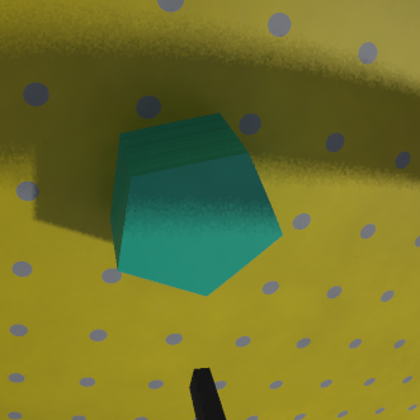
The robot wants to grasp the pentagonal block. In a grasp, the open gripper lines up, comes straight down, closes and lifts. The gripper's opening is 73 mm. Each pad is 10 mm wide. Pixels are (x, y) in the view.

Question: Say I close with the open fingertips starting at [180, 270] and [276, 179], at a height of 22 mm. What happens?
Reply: It's held firmly, and lifts cleanly.
